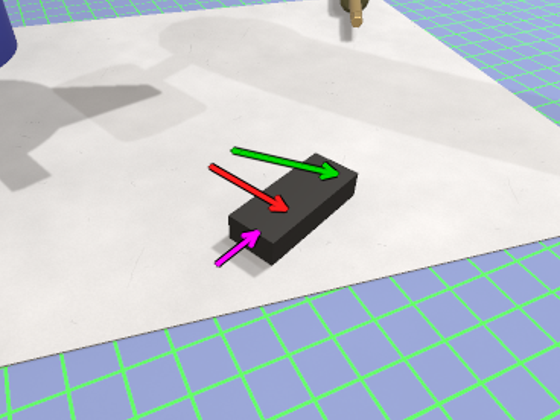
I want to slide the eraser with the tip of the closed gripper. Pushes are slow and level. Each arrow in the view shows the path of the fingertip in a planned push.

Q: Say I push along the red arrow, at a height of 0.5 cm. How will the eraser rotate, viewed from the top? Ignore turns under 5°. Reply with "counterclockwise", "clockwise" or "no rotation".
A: counterclockwise
